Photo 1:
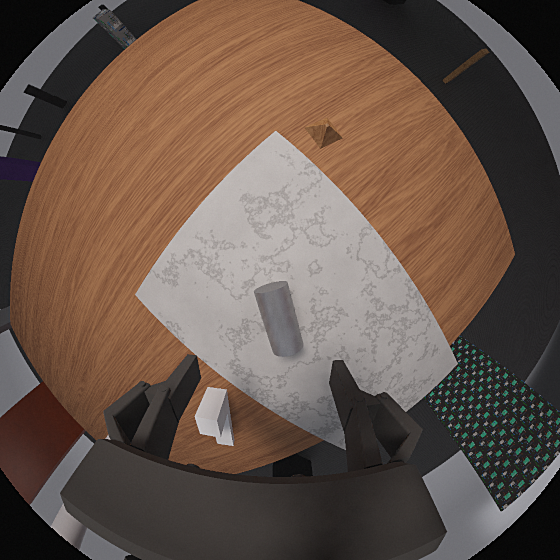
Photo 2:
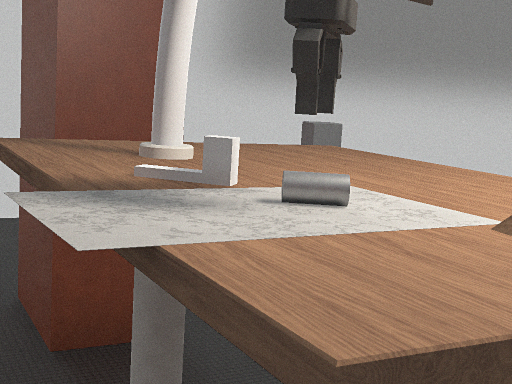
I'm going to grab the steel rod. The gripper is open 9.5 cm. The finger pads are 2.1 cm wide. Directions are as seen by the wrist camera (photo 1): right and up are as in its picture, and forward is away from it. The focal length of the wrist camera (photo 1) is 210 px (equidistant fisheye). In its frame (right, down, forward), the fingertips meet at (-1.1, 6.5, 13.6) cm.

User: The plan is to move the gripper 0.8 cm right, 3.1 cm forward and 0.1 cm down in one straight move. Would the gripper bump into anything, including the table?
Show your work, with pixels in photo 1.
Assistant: Path of the gripper's tip: (263, 372) to (275, 358)
Height above the table: 9.7 cm to 6.7 cm
Nothing is in the way.
Answer: No.

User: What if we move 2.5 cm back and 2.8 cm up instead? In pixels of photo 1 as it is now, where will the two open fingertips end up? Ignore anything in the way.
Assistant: (180, 340) and (343, 346)

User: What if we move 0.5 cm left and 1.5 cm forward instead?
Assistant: (200, 359) and (320, 364)

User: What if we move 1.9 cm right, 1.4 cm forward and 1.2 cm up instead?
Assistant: (227, 348) and (351, 349)

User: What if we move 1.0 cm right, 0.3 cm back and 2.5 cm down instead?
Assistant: (214, 400) and (342, 402)

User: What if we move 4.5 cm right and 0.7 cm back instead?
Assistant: (259, 375) and (390, 369)

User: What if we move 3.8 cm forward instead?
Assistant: (214, 351) and (321, 354)

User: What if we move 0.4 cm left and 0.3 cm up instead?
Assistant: (193, 362) and (325, 368)

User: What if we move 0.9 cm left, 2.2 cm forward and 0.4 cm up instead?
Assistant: (198, 351) and (314, 357)
